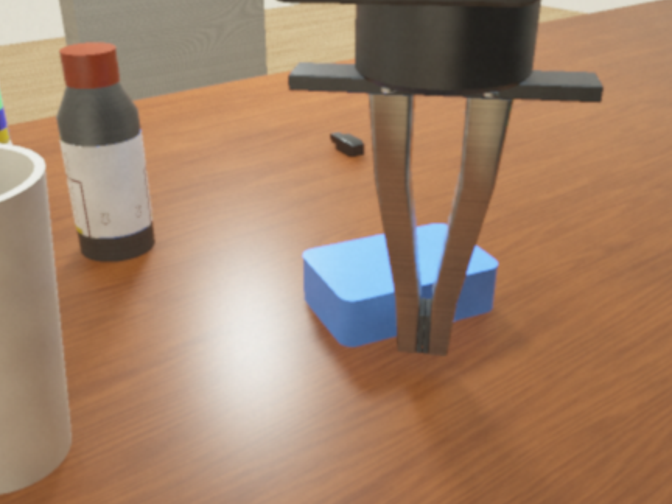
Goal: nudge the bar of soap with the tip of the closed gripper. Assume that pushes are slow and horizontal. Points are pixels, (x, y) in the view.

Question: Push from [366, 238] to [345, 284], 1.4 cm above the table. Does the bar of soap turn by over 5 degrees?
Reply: Yes
